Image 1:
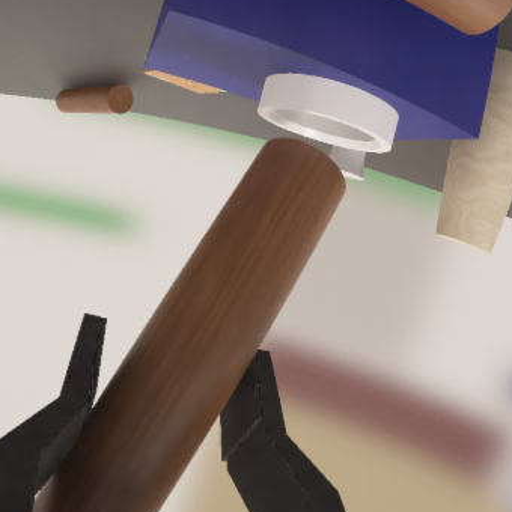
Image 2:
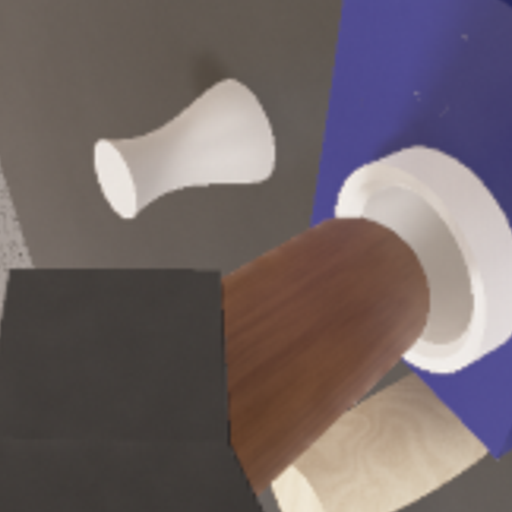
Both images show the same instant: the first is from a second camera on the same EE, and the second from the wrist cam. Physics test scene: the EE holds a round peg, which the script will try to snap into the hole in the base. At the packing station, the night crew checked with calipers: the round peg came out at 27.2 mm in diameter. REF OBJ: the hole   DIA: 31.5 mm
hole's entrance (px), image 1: (323, 130)
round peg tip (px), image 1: (302, 171)
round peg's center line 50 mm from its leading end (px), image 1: (216, 315)
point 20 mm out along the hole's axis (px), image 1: (306, 193)
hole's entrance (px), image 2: (406, 270)
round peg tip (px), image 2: (356, 292)
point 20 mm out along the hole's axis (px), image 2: (321, 312)
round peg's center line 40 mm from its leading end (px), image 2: (247, 373)
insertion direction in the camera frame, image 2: [0.86, -0.39, 0.35]
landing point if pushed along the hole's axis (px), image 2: (416, 262)
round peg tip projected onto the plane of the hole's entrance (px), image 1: (315, 125)
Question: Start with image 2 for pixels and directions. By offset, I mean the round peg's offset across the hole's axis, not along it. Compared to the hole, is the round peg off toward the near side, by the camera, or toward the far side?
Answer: Toward the near side, 4.2 mm.
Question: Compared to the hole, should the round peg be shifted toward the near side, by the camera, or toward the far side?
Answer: Toward the far side, 4.2 mm.
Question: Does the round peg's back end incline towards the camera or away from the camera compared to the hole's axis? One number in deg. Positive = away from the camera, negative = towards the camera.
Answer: -31
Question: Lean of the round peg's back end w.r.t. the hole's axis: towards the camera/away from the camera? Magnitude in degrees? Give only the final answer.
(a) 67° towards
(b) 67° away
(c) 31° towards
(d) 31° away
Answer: c
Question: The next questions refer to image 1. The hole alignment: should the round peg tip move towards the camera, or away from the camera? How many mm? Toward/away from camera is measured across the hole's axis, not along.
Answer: away, 3.2 mm
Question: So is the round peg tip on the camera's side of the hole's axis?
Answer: yes
